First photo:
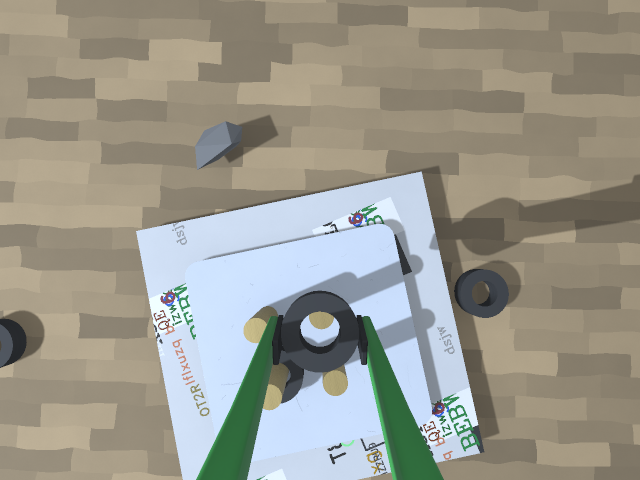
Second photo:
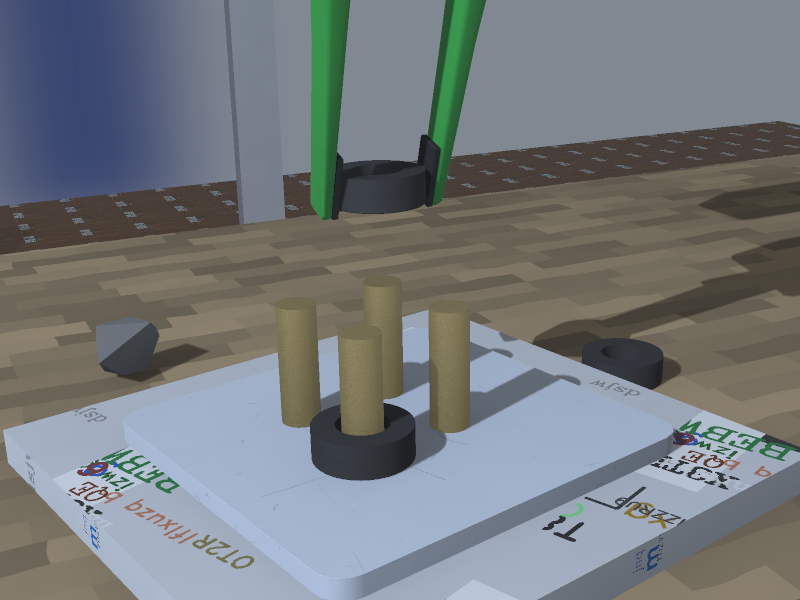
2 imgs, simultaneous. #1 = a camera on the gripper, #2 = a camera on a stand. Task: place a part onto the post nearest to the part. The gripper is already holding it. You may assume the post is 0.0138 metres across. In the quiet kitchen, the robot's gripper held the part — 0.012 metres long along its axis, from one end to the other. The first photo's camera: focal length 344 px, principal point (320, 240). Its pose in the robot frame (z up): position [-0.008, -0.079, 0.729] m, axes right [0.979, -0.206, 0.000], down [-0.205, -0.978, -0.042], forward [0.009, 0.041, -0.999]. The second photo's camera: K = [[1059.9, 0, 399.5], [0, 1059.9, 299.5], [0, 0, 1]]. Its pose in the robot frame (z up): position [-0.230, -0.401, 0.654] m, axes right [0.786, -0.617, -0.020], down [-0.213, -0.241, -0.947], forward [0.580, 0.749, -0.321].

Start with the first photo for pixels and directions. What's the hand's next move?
It's lined up and straight, so push it straight on.
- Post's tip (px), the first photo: (321, 316)
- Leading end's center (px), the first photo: (319, 327)
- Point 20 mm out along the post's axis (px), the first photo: (321, 324)
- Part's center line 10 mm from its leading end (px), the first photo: (320, 331)
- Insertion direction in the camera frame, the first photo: [0.00, 0.04, 1.00]
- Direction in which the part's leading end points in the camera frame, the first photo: [0.00, 0.04, 1.00]
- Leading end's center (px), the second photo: (377, 202)
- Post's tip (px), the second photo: (382, 281)
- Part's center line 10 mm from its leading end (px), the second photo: (376, 174)
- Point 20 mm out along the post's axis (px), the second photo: (380, 227)
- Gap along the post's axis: 29 mm
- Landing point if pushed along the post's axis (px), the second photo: (379, 281)
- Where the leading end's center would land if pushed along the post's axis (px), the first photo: (319, 315)
